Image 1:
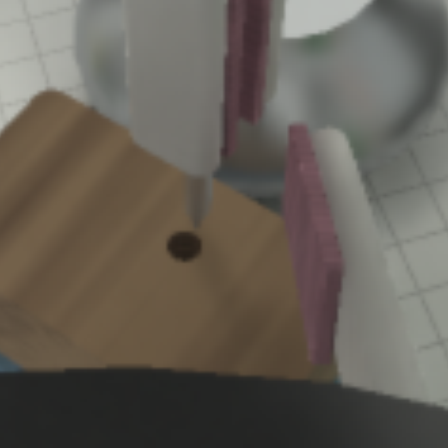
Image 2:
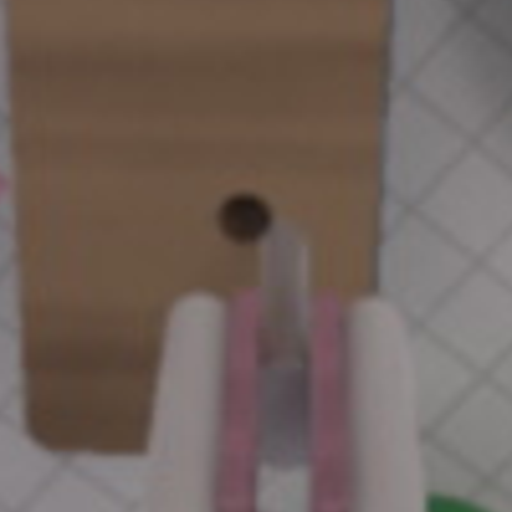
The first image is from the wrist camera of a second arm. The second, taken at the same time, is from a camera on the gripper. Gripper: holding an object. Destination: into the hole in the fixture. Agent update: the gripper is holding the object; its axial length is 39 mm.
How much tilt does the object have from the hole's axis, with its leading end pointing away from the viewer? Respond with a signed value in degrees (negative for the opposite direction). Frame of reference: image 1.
-1

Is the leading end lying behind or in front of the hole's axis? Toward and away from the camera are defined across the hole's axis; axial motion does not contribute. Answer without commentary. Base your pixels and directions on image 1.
Behind

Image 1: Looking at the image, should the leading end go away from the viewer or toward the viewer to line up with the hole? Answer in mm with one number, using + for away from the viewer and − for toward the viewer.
-3.1
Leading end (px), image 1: (196,227)
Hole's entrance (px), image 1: (184,246)
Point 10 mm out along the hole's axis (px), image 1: (184,209)
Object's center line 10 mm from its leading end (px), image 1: (198,189)
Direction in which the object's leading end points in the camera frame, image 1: [0.04, 0.55, 0.84]
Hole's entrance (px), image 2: (244,218)
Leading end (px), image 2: (283,217)
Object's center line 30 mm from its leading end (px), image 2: (285,366)
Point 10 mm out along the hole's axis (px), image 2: (241,262)
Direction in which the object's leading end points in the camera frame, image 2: [0.01, -0.48, 0.88]
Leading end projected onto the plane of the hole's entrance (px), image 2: (283,217)
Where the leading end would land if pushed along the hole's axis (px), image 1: (196,227)
